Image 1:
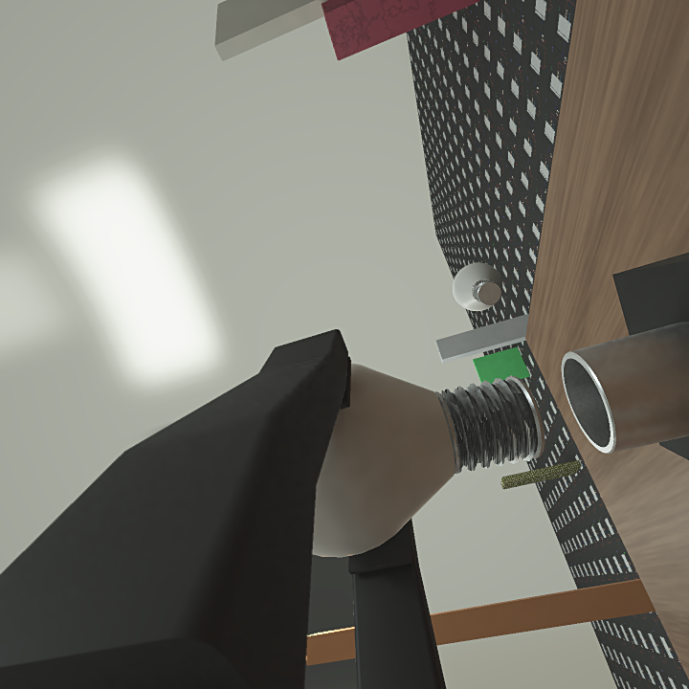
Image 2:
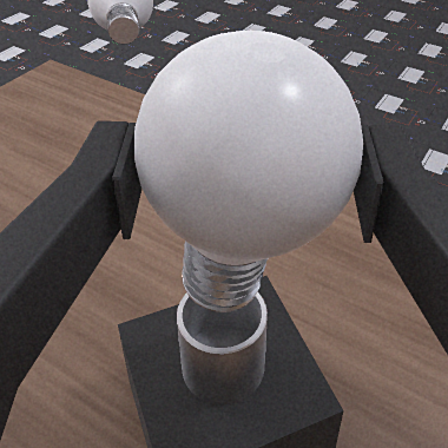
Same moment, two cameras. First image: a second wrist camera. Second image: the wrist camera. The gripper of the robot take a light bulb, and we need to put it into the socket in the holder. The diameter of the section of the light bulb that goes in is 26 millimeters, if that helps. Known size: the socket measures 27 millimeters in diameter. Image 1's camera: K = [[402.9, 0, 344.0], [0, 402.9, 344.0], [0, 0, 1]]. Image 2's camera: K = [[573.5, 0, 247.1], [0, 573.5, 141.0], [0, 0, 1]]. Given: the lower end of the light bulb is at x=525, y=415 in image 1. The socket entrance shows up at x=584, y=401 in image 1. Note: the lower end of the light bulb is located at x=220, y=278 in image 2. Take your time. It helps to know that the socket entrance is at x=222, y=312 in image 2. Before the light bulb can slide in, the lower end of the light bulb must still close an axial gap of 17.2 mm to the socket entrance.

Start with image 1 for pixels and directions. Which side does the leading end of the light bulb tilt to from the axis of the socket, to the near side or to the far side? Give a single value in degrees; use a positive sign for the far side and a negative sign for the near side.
9
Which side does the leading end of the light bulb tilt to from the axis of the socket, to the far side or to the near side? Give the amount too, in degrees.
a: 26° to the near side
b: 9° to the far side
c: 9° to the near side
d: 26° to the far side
b
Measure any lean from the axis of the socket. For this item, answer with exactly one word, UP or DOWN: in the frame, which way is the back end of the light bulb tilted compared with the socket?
UP
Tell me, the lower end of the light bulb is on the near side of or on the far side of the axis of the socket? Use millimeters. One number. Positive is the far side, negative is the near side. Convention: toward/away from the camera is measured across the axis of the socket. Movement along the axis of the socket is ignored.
0
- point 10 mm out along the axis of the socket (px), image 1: x=550, y=410
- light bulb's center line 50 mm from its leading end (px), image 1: x=364, y=447
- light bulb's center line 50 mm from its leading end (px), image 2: x=243, y=170
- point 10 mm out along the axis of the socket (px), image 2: x=221, y=293
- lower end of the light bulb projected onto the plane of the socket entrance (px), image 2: x=221, y=311
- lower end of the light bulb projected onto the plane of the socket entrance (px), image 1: x=584, y=401
